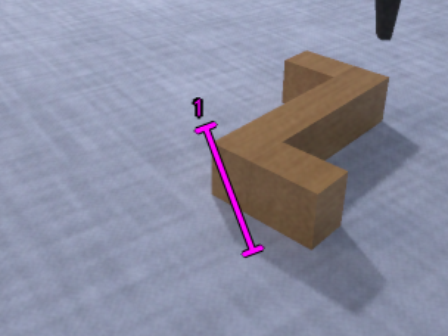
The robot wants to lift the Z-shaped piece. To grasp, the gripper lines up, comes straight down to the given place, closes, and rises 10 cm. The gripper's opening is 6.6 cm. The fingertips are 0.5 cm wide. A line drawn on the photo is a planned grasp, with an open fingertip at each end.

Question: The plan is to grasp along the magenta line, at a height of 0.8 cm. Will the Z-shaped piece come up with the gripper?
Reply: No.
